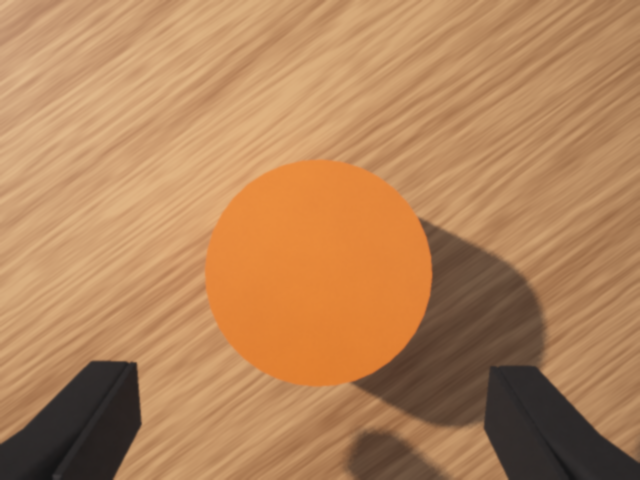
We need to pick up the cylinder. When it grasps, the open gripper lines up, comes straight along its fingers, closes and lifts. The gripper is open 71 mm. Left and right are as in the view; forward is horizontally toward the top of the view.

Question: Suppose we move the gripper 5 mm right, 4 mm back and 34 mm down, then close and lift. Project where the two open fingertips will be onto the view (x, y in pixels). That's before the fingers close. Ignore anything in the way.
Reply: (200, 371) and (466, 374)

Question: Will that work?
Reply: No.

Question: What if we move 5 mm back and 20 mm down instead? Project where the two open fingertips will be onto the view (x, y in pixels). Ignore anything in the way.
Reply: (165, 393) and (461, 396)

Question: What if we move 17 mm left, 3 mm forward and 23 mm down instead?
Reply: (99, 355) and (388, 359)
